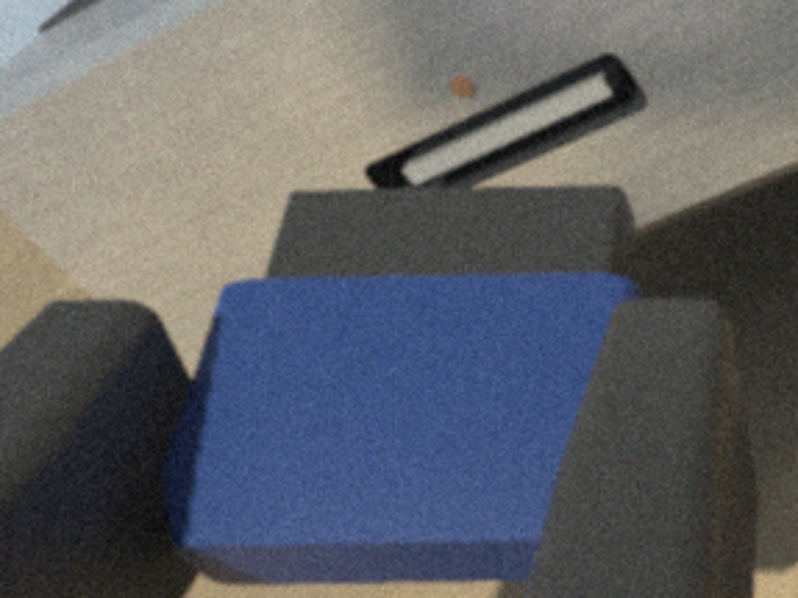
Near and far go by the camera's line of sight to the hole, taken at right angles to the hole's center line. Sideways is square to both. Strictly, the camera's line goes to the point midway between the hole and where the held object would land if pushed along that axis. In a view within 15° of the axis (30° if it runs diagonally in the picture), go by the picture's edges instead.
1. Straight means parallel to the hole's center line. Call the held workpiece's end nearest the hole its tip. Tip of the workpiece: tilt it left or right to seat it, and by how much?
Right by 12.3°
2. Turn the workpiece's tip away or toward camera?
away
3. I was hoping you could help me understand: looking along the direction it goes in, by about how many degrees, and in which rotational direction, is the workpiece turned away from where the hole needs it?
24.4° clockwise
